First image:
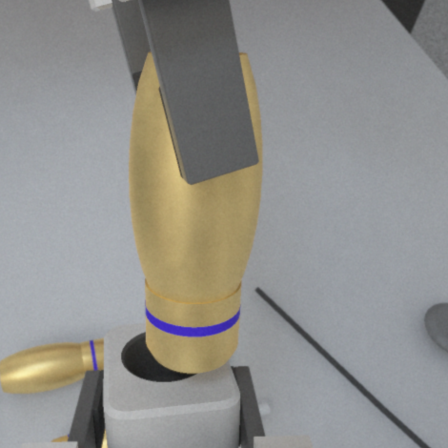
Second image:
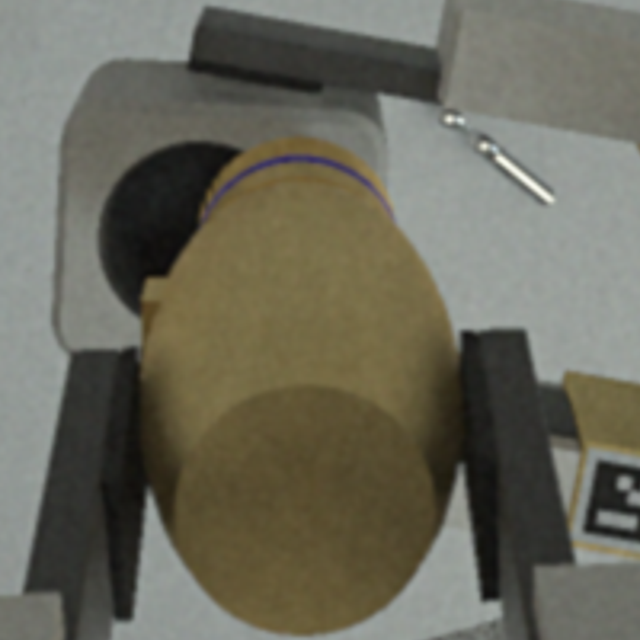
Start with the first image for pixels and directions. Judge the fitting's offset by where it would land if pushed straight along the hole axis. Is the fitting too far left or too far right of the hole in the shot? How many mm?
Right, 8.3 mm
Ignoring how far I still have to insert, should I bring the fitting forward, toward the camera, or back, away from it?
I should bring it back.
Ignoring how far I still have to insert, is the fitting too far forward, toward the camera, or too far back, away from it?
It's too far forward.
